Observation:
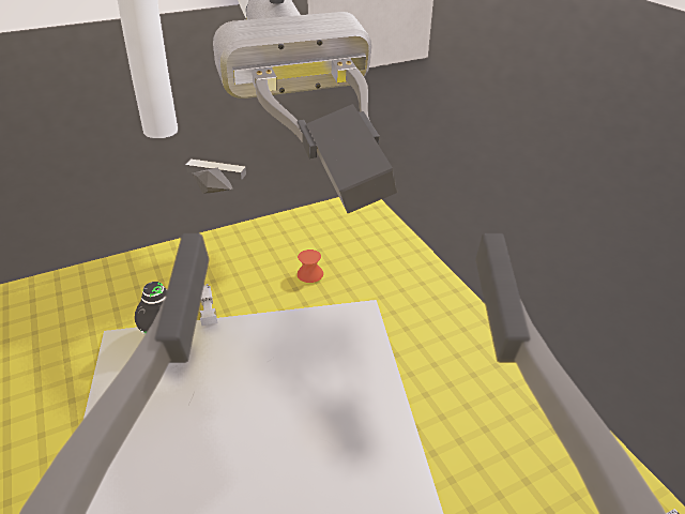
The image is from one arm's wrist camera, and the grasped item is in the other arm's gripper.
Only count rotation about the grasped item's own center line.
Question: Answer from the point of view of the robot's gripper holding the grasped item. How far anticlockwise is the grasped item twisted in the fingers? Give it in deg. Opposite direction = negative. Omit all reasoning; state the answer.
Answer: -18
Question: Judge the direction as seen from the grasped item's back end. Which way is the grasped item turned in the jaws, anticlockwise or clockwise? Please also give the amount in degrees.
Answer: 18 degrees clockwise
